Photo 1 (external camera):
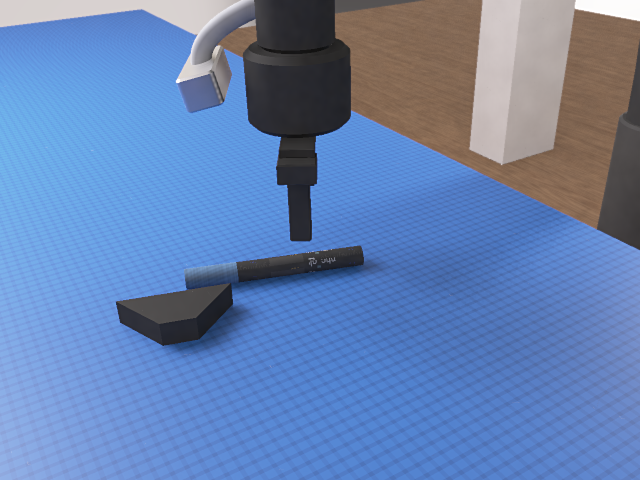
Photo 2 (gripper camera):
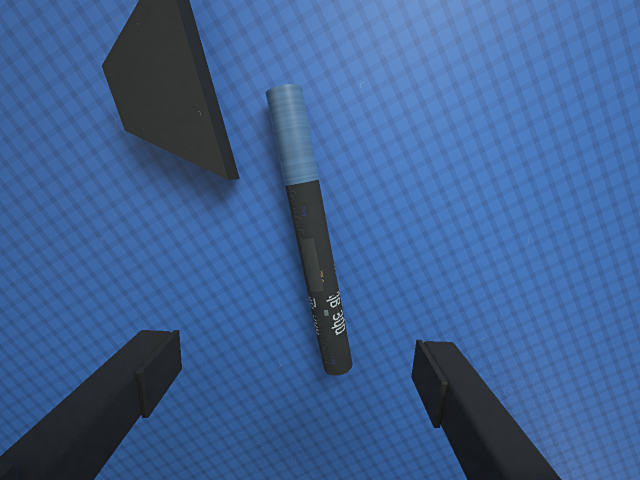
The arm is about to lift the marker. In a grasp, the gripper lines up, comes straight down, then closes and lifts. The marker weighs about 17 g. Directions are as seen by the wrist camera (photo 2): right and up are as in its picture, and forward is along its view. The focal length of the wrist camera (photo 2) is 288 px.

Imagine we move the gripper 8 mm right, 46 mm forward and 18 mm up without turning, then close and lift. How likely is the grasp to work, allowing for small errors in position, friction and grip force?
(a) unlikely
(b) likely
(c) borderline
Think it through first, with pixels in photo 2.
Open fingertips: (241, 277) and (398, 283)
Their height above the table: 13 mm
Way in: clear.
The fingers overlap it by 4 mm from their tips.
They meet a corner or a slope.
That's too steep for friction to hold.
Answer: a

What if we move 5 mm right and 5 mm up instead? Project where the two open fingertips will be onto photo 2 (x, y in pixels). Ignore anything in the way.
(197, 332) and (429, 341)

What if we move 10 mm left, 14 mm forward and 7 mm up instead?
(171, 316) and (374, 324)

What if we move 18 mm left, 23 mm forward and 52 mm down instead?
(163, 456) and (352, 462)
